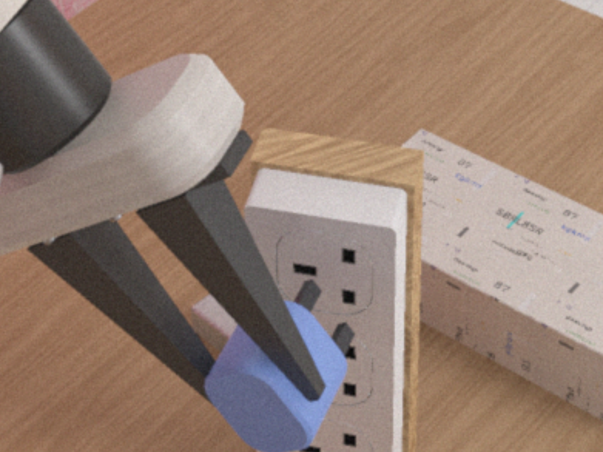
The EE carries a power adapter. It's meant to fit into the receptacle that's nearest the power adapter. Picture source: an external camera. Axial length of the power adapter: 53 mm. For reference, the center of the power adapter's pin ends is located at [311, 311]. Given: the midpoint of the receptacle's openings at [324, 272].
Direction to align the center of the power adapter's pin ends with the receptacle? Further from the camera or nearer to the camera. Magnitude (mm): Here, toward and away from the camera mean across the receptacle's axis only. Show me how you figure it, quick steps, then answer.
Leading end at [311, 311], receptacle at [324, 272]
Gap along the axis ≈ 19.9 mm
Pushed straight in, it lands at [323, 274]
Its miss has a component of 1.8 px further from the camera
Scale that way ≈ 1.8 px/mm
Offset = 1.8 / 1.8 = 1.0 mm
Answer: 1.0 mm nearer

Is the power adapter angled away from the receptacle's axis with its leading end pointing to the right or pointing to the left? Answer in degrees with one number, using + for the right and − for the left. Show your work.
Leading end at [311, 311]
50 mm back along its center line: [259, 408]
If it were straight, that would be at [280, 413]
The difference has a component of 20.8 px to the left
At about 2.84 px/mm, that's 20.8 / 2.84 = 7.3 mm
Its tail end leans asin(7.3 / 50) = 8° that way, so its leading end points to the right
Answer: 8

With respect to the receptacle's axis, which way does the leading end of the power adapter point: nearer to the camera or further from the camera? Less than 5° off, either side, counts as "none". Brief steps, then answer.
If it were straight, the power adapter would be seen about 48° from end-on
It's seen about 51° from end-on
Its tail end leans 51 - 48 = 3° further from the camera, so its leading end points nearer to the camera
Answer: none

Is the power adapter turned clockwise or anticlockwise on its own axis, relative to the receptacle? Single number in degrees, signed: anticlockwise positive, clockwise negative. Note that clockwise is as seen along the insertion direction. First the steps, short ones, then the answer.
Across its leading end, its midline runs from [290, 284] to [332, 338]
Matched to the receptacle, that would run from [310, 285] to [312, 337]
So it's rolled about 36° anticlockwise
Answer: 36
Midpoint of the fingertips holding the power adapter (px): [278, 405]
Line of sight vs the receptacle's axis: 47°
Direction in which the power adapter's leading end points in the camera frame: [0.42, -0.56, 0.71]
